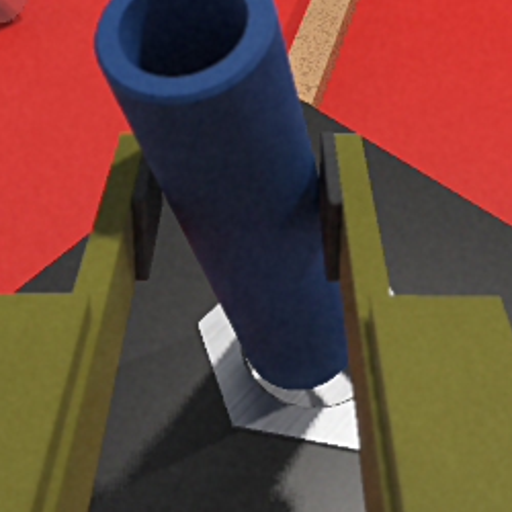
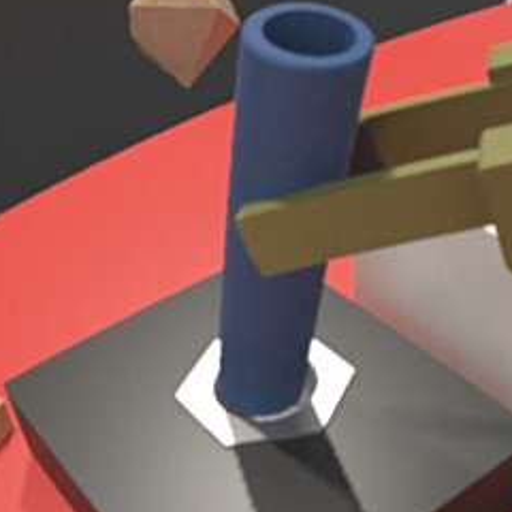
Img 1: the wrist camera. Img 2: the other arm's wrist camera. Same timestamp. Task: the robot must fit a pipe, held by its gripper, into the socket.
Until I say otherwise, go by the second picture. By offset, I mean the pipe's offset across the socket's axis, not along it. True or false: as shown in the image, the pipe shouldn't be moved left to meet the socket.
True
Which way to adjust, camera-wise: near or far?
Far.
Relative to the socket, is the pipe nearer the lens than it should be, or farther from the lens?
Nearer
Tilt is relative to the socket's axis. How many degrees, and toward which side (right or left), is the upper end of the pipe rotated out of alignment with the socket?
8° to the right
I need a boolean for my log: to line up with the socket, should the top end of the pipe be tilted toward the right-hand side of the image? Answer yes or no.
no
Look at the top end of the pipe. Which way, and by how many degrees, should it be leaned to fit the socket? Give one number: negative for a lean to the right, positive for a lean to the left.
+8°
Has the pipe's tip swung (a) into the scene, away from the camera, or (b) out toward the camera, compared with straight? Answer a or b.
a
